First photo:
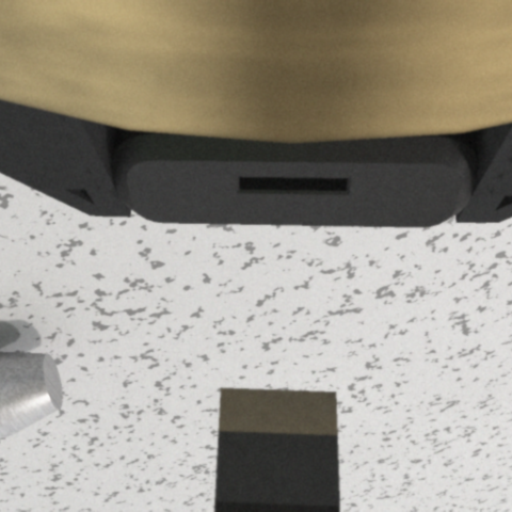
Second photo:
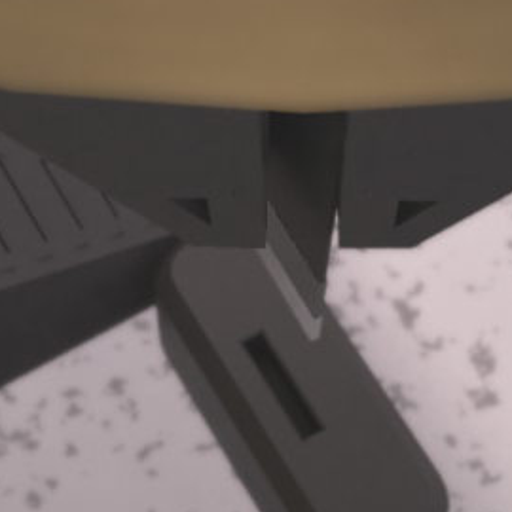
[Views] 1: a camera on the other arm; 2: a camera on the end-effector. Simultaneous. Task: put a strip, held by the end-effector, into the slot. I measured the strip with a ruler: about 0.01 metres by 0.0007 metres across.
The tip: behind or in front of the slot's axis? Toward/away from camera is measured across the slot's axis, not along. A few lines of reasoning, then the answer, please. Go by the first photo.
The first photo: tip at (278, 391), slot at (292, 185)
The second photo: tip at (284, 288), slot at (281, 384)
Let g be the gap along the axis, d the offset away from the first photo's camera, and s the offset to the right in the first photo
s ≈ -0.9 mm
In the first photo it looks 17.8 mm out along the axis: 0.76 g + 0.65 d = 17.8
In the second photo it looks -0.5 mm across the axis (right is positive): 0.82 d - 0.58 s = -0.5
Solving: g = 24.5 mm, d = -1.2 mm
Final answer: in front

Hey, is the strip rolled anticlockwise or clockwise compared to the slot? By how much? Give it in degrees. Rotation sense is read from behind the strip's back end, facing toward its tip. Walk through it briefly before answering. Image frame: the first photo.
Across its tip, its midline runs from (220, 389) to (336, 393)
Matched to the slot, that would run from (220, 390) to (336, 392)
So it's rolled about 2° clockwise
Final answer: clockwise, 2°

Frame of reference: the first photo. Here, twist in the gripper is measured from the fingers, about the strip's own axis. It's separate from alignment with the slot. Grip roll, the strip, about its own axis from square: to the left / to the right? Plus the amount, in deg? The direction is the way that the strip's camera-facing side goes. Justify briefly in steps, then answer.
Across its tip, its midline runs from (220, 389) to (336, 393)
Square in the fingers, that would run from (227, 376) to (326, 405)
So it's rolled about 30° to the left
Final answer: left, 30°

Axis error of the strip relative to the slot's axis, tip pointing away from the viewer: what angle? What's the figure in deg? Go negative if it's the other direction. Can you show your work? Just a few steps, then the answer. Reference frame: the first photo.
Tip at (278, 391)
10 mm back along its center line: (277, 505)
If it were straight, that would be at (275, 504)
The difference has a component of 0.9 px away from the viewer
At about 4.4 px/mm, that's 0.9 / 4.4 = 0.2 mm
Its back end leans asin(0.2 / 10) = 1° that way, so its tip points toward the viewer
Final answer: -1

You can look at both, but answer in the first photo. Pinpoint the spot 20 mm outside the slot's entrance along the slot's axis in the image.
(289, 351)

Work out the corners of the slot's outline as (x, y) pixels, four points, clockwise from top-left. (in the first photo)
(238, 178), (348, 180), (346, 193), (239, 191)

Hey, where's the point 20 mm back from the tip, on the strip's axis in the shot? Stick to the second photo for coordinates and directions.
(296, 156)

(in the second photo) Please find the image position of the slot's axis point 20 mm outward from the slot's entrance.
(289, 296)

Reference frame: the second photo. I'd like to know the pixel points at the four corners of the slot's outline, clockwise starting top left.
(241, 341), (260, 331), (322, 428), (303, 439)

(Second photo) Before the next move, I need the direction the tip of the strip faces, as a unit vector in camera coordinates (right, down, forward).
[0.03, 0.43, 0.90]

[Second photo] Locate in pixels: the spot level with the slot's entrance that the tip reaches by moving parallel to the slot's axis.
(275, 398)

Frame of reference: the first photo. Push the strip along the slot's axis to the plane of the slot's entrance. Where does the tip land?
(284, 177)

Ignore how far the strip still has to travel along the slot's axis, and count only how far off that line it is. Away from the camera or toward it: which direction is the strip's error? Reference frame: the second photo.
Toward the camera.
